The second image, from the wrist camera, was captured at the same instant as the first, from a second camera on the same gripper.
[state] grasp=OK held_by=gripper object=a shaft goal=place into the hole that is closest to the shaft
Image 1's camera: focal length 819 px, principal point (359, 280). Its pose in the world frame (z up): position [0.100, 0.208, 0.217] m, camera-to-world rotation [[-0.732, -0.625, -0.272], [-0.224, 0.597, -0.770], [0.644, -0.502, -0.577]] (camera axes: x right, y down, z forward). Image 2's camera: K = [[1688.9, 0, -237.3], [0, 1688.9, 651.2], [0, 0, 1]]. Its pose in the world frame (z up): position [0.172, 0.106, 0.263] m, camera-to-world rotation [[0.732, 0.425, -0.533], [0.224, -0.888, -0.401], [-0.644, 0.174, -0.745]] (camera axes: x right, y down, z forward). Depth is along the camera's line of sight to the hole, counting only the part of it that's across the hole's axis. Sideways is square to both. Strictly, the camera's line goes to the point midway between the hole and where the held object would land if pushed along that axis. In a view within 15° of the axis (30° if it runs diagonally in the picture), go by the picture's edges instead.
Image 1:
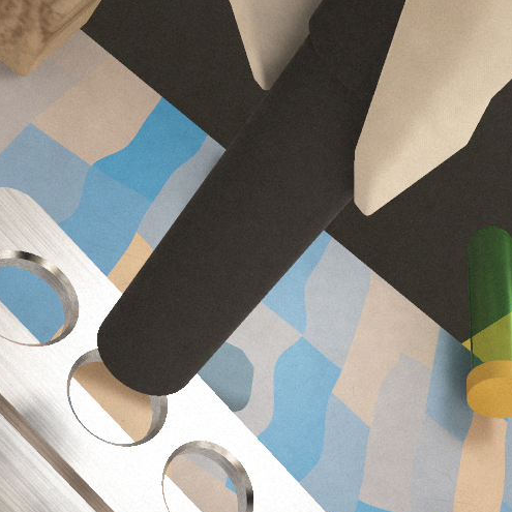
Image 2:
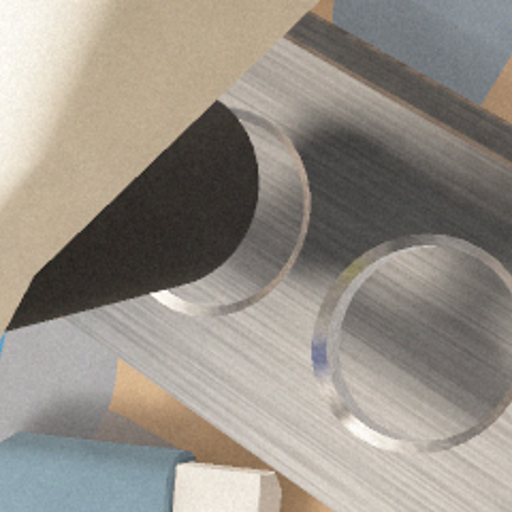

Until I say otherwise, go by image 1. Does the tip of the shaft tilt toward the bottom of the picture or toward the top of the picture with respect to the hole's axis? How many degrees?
Down, 6°
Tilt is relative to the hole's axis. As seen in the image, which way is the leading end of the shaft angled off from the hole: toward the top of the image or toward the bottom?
bottom
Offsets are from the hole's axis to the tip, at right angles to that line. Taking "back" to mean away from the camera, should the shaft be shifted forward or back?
back
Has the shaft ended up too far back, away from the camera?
No
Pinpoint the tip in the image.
(147, 350)
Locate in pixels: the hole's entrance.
(119, 395)
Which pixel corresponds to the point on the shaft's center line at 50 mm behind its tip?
(260, 208)
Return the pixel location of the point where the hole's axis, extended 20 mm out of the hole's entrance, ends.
(159, 359)
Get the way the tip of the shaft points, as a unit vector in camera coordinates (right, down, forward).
[-0.58, 0.60, 0.55]
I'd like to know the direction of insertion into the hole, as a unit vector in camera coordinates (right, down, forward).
[-0.64, 0.50, 0.58]
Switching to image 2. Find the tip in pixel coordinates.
(163, 188)
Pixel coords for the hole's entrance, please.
(211, 213)
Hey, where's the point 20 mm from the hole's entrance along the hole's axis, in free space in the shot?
(140, 210)
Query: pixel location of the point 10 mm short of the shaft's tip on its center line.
(128, 193)
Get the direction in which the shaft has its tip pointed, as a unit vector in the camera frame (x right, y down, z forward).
[0.58, -0.27, 0.77]
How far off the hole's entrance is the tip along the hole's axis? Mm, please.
24 mm
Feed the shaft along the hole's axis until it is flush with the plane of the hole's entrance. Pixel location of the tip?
(250, 193)
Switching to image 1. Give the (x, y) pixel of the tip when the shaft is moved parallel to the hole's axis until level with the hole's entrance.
(97, 396)
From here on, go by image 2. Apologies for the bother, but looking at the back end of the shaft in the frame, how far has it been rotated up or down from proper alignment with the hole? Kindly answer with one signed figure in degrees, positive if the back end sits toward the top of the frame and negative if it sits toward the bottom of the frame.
-5°
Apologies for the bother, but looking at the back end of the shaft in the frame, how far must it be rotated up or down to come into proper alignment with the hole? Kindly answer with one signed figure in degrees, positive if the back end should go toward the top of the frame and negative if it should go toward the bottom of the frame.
+5°
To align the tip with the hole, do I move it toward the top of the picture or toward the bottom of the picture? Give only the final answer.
Down
